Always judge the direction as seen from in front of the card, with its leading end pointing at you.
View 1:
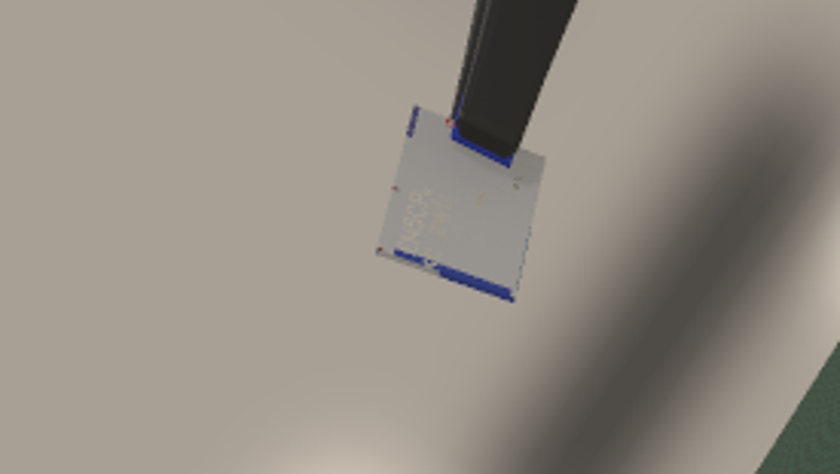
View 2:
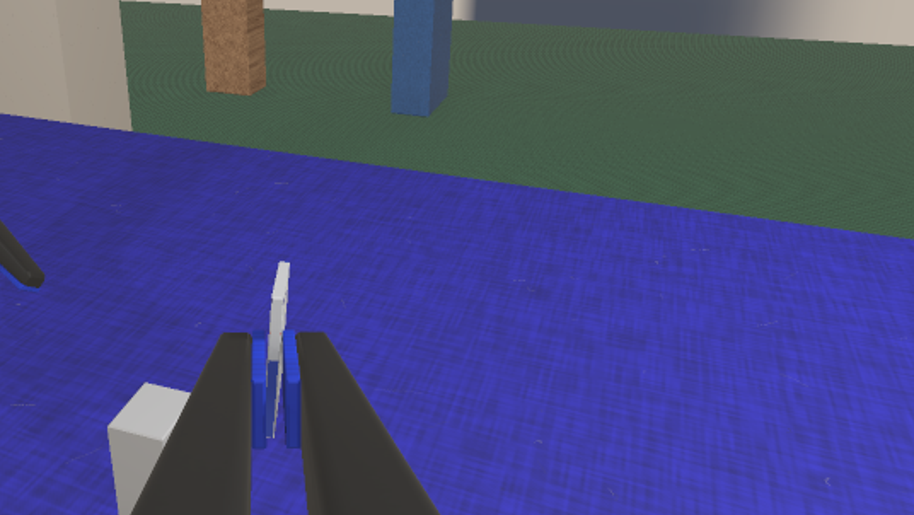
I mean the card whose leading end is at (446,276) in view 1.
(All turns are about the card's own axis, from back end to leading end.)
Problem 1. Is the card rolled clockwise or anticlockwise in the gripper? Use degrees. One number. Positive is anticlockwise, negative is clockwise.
4
